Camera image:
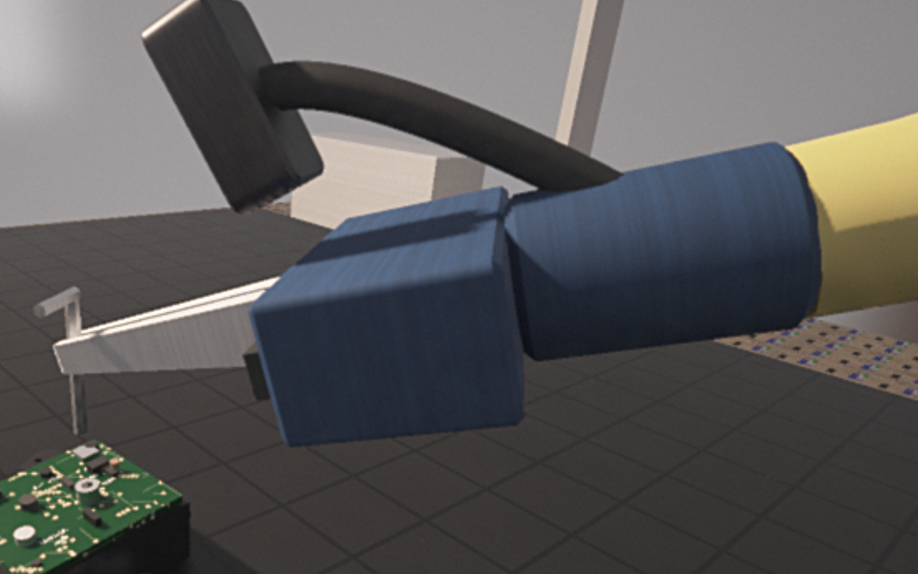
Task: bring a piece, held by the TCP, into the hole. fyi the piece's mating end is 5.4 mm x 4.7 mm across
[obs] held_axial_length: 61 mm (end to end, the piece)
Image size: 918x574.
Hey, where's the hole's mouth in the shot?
(87, 484)

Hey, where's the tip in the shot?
(80, 432)

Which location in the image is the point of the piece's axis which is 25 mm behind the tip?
(76, 376)

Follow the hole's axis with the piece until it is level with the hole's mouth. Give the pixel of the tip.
(88, 486)
